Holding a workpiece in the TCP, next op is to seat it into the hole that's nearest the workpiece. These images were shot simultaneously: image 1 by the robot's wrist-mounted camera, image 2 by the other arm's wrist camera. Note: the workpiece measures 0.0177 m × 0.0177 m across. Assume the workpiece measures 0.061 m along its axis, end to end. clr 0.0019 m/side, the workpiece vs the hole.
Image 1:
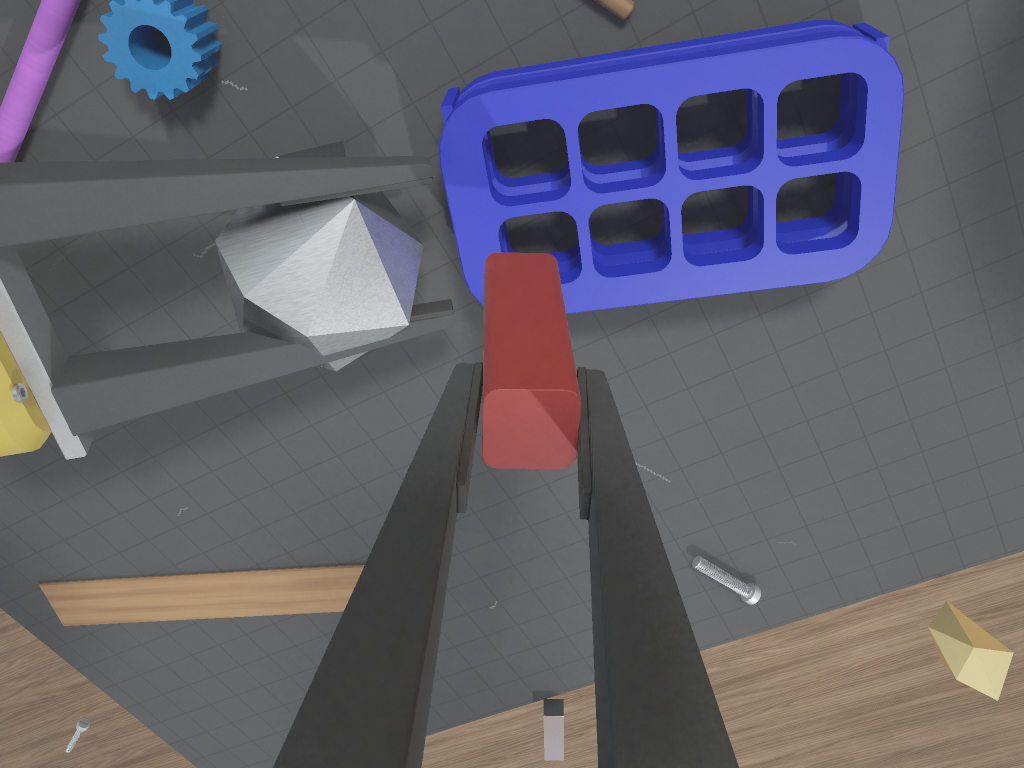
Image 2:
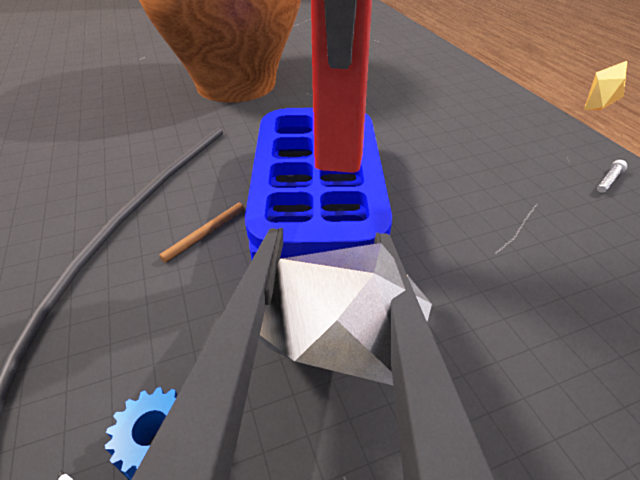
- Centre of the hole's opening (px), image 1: (540, 251)
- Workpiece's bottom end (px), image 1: (520, 286)
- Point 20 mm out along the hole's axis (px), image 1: (539, 283)
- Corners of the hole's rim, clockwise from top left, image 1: (495, 219), (574, 208), (584, 281), (508, 290)
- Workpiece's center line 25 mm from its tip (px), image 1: (523, 335)
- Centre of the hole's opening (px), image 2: (344, 205)
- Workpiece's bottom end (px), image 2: (339, 159)
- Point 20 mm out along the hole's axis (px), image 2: (345, 168)
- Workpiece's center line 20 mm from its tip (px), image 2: (340, 111)
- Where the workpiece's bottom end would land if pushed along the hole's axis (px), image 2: (337, 211)
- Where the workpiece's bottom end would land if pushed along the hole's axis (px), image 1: (523, 242)
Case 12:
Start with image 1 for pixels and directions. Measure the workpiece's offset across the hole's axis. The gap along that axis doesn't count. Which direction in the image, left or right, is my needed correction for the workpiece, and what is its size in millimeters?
Right, 4.7 mm
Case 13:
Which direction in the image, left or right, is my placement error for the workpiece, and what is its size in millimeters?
Left, 4.7 mm
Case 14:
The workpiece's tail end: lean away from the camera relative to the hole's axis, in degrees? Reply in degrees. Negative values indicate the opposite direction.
-1
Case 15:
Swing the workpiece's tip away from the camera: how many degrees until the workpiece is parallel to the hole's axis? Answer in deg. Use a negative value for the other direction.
-1
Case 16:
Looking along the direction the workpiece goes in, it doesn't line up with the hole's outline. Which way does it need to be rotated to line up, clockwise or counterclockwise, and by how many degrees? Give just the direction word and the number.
counterclockwise 11
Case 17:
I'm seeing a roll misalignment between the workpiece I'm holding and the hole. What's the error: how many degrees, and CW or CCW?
11° CW
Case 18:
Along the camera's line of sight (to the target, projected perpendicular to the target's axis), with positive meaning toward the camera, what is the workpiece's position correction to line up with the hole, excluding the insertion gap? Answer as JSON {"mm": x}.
{"mm": -2.3}
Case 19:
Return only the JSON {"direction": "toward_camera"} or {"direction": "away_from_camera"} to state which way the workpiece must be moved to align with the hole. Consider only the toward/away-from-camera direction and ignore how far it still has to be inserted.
{"direction": "away_from_camera"}
